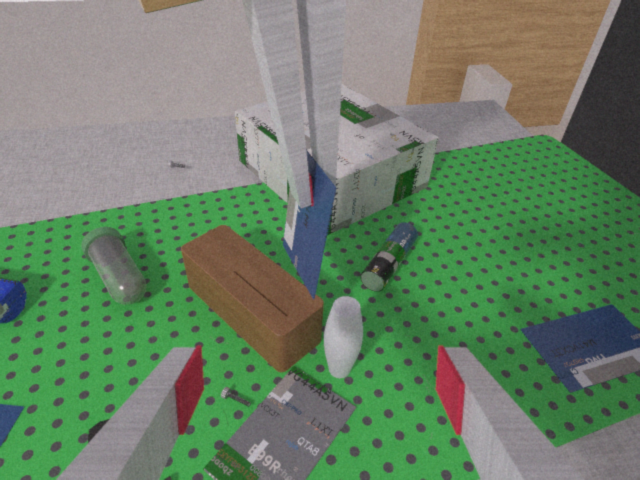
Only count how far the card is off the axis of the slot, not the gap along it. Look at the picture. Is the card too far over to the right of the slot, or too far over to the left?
right
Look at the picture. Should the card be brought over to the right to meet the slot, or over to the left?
left
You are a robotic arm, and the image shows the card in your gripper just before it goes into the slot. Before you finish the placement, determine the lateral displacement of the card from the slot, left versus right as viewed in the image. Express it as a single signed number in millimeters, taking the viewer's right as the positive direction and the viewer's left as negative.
+25.9 mm
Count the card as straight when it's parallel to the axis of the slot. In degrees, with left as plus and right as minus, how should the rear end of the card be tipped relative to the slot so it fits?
+6°
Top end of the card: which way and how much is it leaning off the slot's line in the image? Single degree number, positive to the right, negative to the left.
6°
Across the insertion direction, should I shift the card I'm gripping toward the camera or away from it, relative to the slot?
I should shift it toward the camera.
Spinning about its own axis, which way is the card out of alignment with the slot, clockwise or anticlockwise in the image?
It's out clockwise.
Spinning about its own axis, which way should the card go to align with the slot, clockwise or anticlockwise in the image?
It should go anticlockwise.
